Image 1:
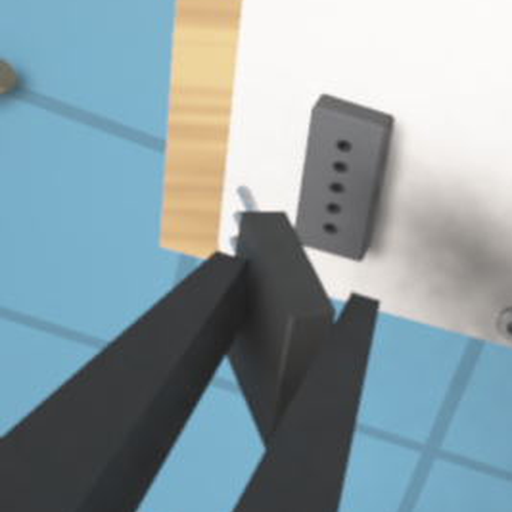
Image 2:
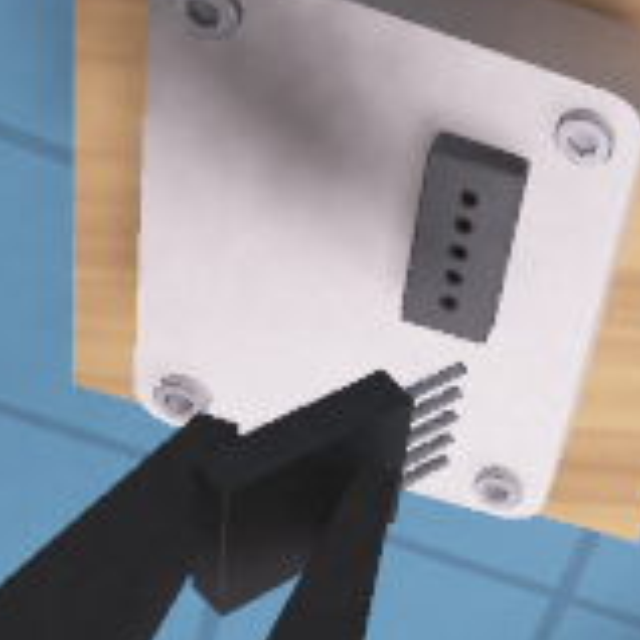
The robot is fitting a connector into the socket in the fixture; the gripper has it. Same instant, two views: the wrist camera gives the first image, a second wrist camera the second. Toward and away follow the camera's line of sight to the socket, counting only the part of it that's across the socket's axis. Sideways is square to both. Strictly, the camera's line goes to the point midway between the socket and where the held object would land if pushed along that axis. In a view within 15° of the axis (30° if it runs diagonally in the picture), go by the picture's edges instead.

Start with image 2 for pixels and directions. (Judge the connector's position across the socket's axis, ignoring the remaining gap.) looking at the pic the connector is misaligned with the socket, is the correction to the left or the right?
to the left
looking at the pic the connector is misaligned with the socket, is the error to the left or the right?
to the right
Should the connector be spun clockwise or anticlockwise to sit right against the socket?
anticlockwise
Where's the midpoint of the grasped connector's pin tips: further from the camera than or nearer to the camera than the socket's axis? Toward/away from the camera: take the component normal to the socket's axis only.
Further
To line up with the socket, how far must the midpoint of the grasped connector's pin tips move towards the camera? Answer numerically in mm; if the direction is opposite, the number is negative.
3
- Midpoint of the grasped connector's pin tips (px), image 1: [235, 239]
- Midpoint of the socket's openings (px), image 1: [337, 189]
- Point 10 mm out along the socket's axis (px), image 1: [310, 233]
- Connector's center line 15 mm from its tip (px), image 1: [271, 319]
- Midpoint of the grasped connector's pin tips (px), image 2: [453, 414]
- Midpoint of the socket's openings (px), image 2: [457, 252]
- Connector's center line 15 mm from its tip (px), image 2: [317, 484]
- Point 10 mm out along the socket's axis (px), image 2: [428, 308]
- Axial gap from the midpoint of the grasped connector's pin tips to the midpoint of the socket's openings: 19 mm
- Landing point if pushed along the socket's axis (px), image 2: [506, 299]
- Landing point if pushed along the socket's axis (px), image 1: [295, 151]
